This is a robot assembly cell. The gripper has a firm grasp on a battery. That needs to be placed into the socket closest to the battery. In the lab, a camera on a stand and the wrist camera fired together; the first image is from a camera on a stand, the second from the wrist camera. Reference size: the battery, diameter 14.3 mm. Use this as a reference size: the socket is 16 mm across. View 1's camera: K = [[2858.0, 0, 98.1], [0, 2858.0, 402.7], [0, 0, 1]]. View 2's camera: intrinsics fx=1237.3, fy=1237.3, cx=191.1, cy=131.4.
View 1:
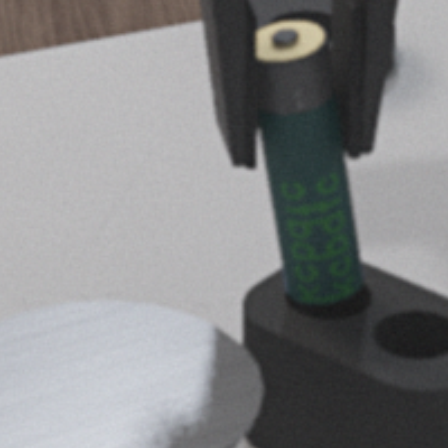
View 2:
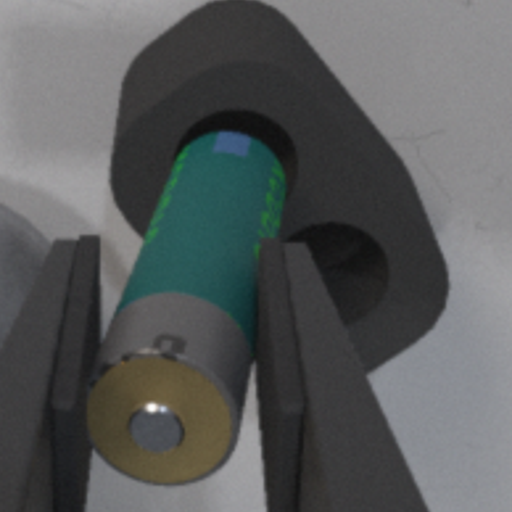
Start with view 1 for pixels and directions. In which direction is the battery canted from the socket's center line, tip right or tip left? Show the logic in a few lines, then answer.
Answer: Tip at [324, 283]
50 mm back along its center line: [285, 40]
If it were straight, that would be at [329, 33]
The difference has a component of 43.9 px left
At about 5.9 px/mm, that's 43.9 / 5.9 = 7.4 mm
Its back end leans asin(7.4 / 50) = 9° that way, so its tip points right
Answer: Right

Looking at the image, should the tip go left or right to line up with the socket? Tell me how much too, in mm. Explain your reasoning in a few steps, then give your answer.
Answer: Tip at [324, 283], socket at [328, 296]
Gap along the axis ≈ 3.2 mm
Pushed straight in, it lands at [324, 299]
Its miss has a component of 4.2 px left
Scale that way ≈ 5.56 px/mm
Offset = 4.2 / 5.56 = 0.8 mm
Answer: Right, 0.8 mm

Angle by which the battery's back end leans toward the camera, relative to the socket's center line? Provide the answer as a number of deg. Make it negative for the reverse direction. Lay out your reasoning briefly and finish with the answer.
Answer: If it were straight, the battery would be seen about 58° from end-on
It's seen about 57° from end-on
Its back end leans 58 - 57 = 1° toward the camera, so its tip points away from the camera
Answer: +1

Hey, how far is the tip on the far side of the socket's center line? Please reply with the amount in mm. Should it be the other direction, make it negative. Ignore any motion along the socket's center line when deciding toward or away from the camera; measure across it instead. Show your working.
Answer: View 1: tip at [324, 283], socket at [328, 296]
View 2: tip at [228, 184], socket at [235, 167]
Let g be the gap along the axis, d the offset away from view 1's camera, and s the offset to the right in view 1
s ≈ -0.8 mm
In view 1 it looks 2.2 mm out along the axis: 0.85 g + 0.53 d = 2.2
In view 2 it looks 2.0 mm out along the axis: 0.41 g - 0.86 d + 0.29 s = 2.0
Solving: g = 3.2 mm, d = -1.0 mm
Answer: -1.0
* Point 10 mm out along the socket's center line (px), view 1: [329, 248]
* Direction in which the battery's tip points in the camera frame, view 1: [0.18, 0.80, 0.57]
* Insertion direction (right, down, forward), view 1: [0.03, 0.83, 0.56]
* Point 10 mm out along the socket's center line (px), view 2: [238, 202]
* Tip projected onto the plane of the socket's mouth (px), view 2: [227, 173]

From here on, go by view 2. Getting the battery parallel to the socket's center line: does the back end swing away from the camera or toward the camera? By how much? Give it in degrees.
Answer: Away, 1°
